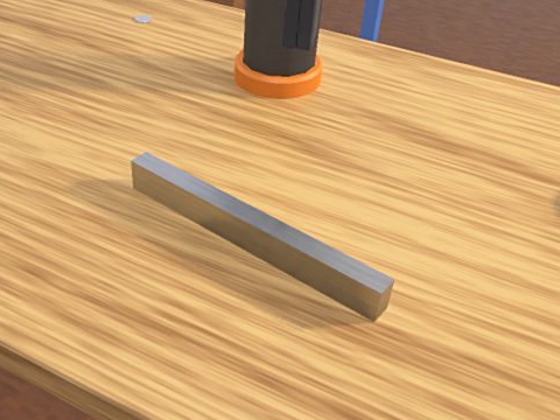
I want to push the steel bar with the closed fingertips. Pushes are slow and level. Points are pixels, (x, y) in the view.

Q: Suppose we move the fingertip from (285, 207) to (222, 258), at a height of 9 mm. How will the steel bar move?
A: It slides, and turns clockwise by about 20° (seen from above).
